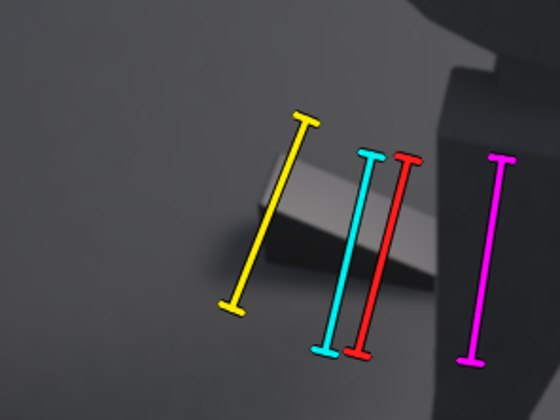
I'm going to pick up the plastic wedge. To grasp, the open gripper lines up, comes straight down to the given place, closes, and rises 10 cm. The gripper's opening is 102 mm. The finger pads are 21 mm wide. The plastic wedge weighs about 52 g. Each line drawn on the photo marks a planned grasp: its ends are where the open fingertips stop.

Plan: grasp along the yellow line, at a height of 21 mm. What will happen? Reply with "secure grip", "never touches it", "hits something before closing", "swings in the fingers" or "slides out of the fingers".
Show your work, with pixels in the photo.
Open fingertips: [231, 308] and [306, 119]
Way in: clear.
The fingers overlap it by 20 mm from their tips.
Width at the pads: 26 mm
Once gripped, the pads press on it head-on.
Weight: about 52 g
Center of mass: [351, 231], 31 mm horizontally from the middle of where it's gripped
The pads can hold that.
Answer: secure grip
